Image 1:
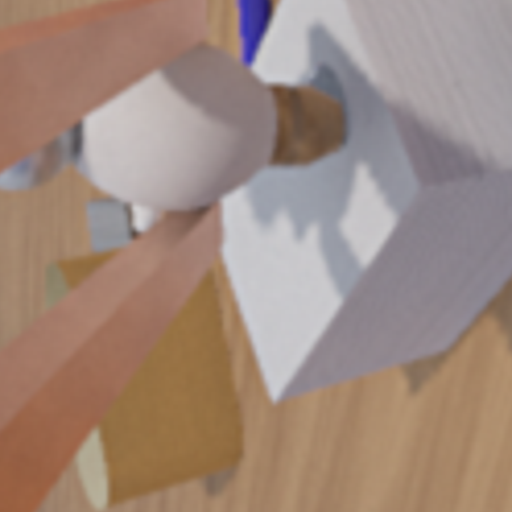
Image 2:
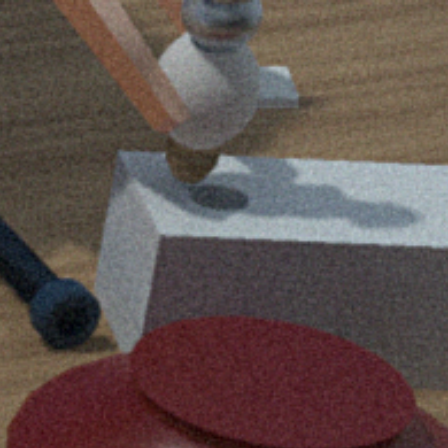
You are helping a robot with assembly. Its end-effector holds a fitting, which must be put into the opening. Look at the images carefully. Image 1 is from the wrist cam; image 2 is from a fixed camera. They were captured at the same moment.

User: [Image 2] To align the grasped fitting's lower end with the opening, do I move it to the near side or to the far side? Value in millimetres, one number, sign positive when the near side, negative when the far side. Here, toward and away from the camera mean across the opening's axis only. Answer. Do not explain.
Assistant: 3

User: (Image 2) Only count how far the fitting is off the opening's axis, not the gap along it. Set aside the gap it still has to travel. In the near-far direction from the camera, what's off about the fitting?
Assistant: It's too far from the camera.

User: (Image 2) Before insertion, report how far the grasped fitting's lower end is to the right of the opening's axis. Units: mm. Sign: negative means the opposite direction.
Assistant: -6

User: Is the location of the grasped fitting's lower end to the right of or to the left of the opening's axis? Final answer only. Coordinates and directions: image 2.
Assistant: Left

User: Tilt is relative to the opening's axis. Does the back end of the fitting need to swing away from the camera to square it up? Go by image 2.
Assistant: Yes

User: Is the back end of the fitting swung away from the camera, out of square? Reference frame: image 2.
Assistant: No
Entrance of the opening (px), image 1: (328, 108)
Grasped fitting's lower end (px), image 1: (335, 126)
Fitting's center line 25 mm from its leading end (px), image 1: (119, 123)
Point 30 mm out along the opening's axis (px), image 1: (80, 151)
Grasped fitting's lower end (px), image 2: (188, 173)
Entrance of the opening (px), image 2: (218, 197)
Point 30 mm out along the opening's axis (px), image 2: (247, 46)
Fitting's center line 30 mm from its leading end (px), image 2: (217, 36)
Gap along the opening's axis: 2 mm
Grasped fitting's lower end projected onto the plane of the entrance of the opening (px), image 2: (186, 184)
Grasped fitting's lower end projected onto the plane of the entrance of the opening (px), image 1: (353, 123)
